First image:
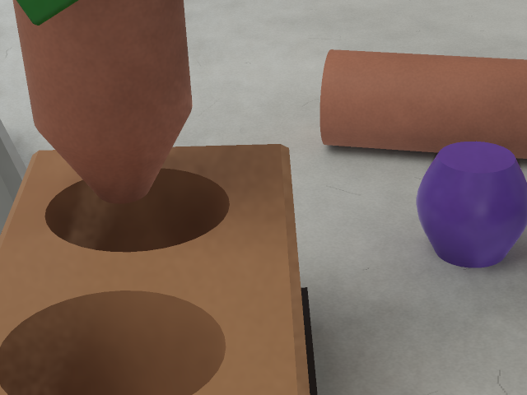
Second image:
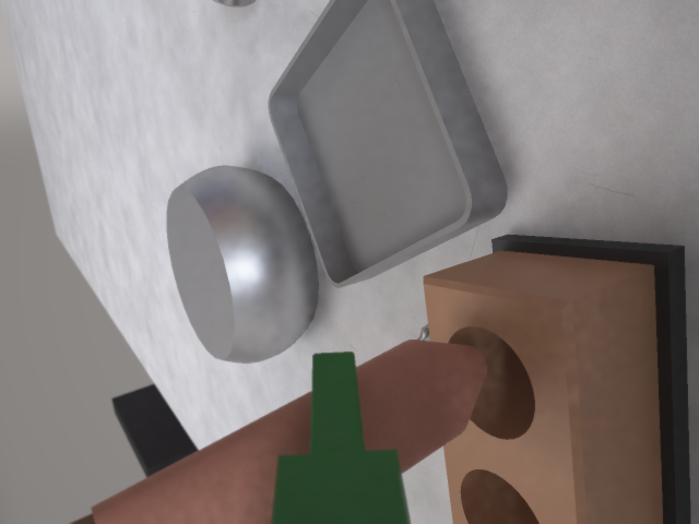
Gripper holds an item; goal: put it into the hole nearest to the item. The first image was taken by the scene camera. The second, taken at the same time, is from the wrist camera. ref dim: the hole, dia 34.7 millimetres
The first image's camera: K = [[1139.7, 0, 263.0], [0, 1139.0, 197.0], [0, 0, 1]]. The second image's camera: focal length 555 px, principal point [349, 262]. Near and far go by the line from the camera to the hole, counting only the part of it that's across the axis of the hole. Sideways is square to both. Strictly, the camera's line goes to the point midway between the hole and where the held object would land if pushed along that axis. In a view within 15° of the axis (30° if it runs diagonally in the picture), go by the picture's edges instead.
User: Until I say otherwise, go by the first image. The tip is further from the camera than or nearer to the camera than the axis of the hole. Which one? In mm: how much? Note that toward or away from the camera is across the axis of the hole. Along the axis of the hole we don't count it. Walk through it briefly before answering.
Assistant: The first image: tip at [123, 189], hole at [137, 206]
The second image: tip at [474, 361], hole at [486, 382]
Let g be the gap along the axis, d the offset away from the first image's camera, and s the offset to the right in the first image
s ≈ -2.4 mm
In the first image it looks 3.6 mm out along the axis: 0.89 g + 0.45 d = 3.6
In the second image it looks -6.9 mm across the axis (down is positive): -0.89 d + 0.45 s = -6.9
Solving: g = 0.7 mm, d = 6.5 mm
Answer: Further, 6.5 mm

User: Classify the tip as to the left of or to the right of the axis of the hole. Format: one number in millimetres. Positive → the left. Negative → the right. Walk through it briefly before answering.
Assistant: Tip at [123, 189], hole at [137, 206]
Gap along the axis ≈ 0.7 mm
Pushed straight in, it lands at [123, 192]
Its miss has a component of 12.8 px to the left
Scale that way ≈ 5.27 px/mm
Offset = 12.8 / 5.27 = 2.4 mm
Answer: 2.4

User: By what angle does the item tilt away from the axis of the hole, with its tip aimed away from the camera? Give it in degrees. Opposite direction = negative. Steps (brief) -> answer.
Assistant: If it were straight, the item would be seen about 64° from end-on
It's seen about 58° from end-on
Its rear end leans 64 - 58 = 6° nearer to the camera, so its tip points further from the camera
Answer: 6

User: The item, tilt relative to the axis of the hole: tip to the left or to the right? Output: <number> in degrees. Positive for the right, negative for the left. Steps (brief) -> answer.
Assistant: Tip at [123, 189]
30 mm back along its center line: [105, 48]
If it were straight, that would be at [110, 41]
The difference has a component of 5.6 px to the left
At about 5.59 px/mm, that's 5.6 / 5.59 = 1.0 mm
Its rear end leans asin(1.0 / 30) = 2° that way, so its tip points to the right
Answer: 2
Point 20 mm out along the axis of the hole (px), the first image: [129, 108]
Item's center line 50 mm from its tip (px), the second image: [335, 444]
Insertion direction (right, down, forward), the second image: [0.82, -0.23, 0.52]
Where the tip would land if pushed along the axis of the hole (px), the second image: [475, 360]
